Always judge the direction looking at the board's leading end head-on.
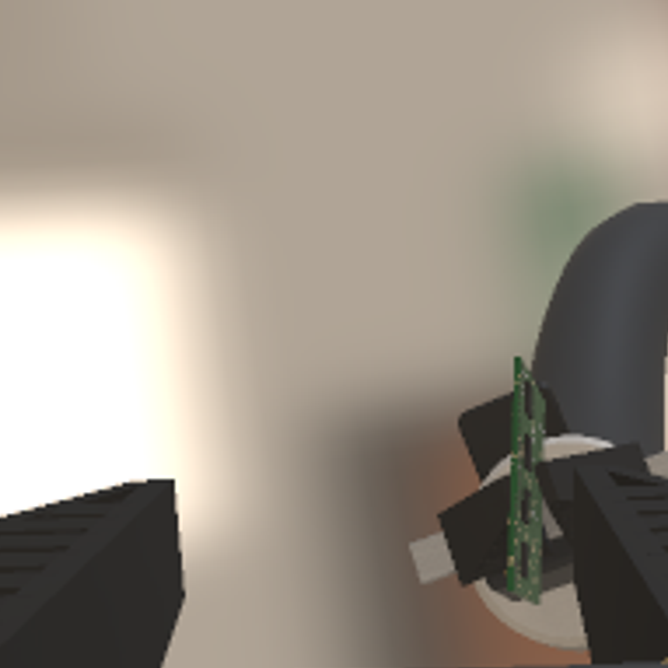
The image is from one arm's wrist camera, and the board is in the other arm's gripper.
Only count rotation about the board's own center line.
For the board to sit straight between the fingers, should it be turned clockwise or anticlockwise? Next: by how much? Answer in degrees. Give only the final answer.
21 degrees anticlockwise

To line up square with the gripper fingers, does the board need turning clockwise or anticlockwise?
Anticlockwise
